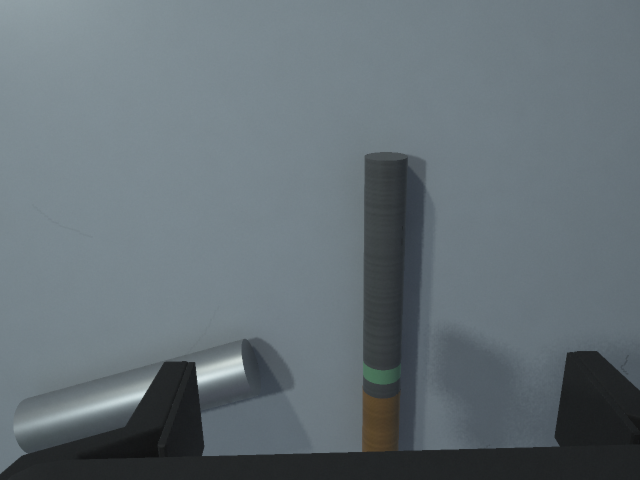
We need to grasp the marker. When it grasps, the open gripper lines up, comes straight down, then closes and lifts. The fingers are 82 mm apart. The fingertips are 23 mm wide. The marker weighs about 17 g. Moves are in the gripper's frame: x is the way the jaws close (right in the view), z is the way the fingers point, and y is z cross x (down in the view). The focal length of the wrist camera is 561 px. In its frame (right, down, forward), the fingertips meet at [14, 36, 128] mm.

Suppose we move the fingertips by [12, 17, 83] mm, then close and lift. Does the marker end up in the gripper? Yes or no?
No

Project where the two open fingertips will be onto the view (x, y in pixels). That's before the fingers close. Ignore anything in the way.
[277, 306] and [494, 301]
